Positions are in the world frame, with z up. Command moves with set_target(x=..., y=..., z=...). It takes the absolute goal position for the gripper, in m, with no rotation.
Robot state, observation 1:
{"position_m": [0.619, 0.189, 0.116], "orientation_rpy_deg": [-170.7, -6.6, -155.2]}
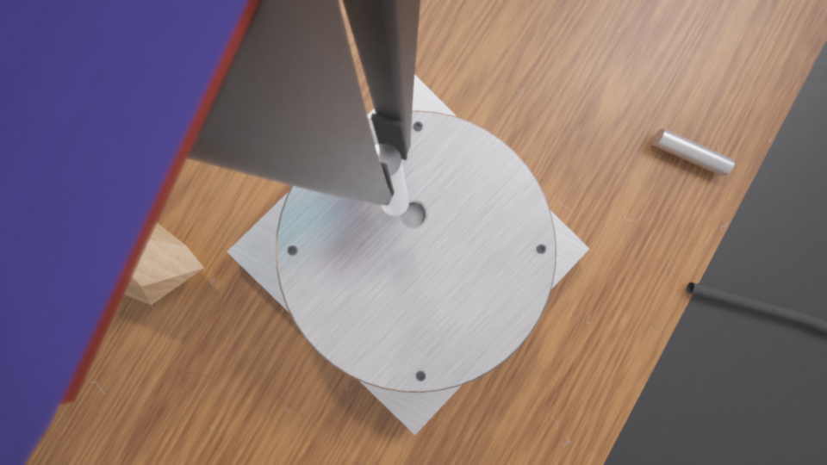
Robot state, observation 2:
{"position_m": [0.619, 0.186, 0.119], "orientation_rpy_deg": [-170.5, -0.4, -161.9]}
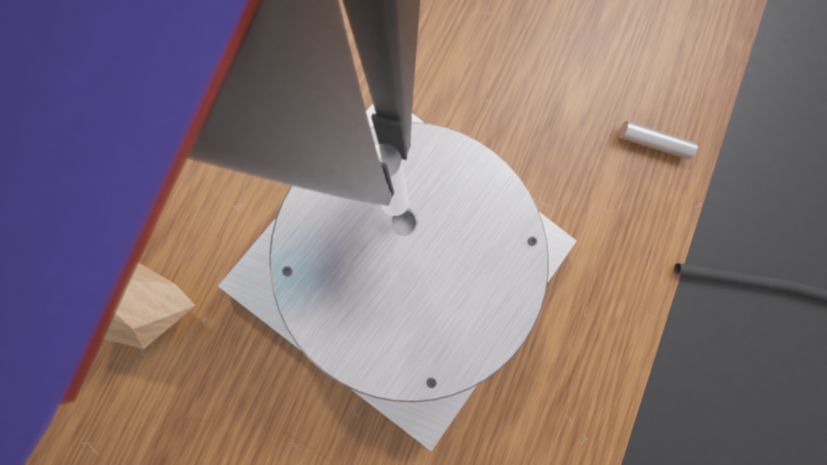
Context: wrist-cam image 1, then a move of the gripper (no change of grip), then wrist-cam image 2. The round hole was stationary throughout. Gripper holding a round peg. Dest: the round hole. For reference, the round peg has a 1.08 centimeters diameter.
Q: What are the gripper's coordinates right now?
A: [0.619, 0.186, 0.119]

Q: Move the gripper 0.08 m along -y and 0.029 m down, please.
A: set_target(x=0.619, y=0.106, z=0.090)
